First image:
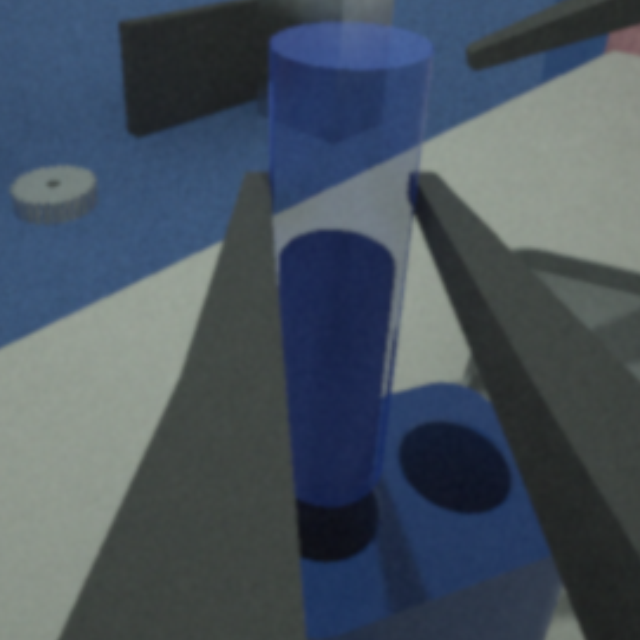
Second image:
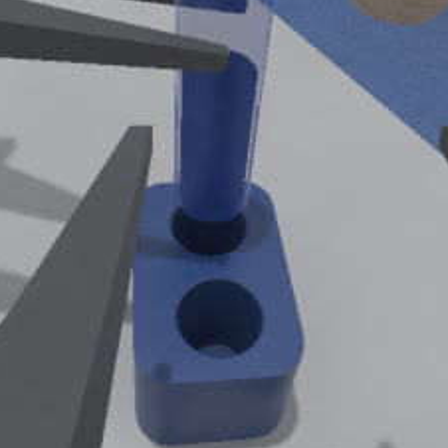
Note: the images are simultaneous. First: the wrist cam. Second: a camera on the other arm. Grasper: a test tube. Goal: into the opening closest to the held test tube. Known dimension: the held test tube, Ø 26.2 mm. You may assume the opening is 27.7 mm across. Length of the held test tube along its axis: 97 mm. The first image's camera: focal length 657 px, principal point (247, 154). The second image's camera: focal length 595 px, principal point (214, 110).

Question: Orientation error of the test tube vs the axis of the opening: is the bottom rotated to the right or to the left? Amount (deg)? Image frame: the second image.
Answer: 1° right

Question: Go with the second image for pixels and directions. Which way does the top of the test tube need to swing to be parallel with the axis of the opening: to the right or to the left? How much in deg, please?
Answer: 1° right
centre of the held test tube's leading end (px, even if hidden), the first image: (324, 456)
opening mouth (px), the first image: (320, 503)
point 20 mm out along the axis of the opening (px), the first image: (324, 442)
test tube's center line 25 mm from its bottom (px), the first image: (329, 373)
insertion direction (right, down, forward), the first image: [0.00, 0.91, 0.42]
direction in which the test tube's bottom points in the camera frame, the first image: [0.01, 0.90, 0.44]
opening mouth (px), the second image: (208, 223)
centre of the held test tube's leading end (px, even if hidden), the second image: (211, 194)
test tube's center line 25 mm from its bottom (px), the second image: (214, 142)
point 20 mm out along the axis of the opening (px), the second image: (212, 186)
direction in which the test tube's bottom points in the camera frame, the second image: [-0.05, 0.77, 0.64]
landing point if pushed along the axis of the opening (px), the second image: (208, 223)
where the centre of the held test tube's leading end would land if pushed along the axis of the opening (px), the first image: (320, 504)
